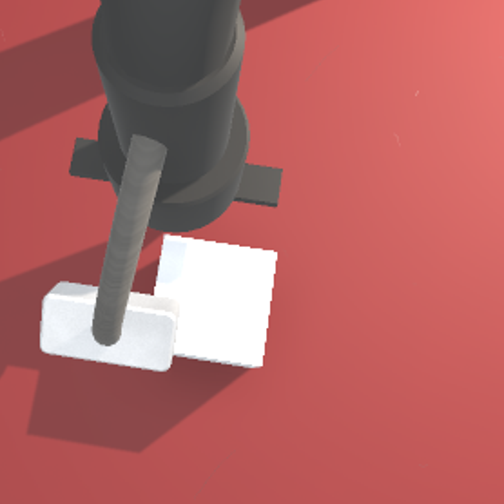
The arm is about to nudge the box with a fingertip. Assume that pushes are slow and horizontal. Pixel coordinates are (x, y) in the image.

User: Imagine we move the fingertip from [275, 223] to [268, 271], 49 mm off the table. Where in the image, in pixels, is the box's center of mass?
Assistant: [210, 304]

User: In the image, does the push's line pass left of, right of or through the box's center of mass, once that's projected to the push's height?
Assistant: Right of it

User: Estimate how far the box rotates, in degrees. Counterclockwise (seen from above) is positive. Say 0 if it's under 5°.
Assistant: -12
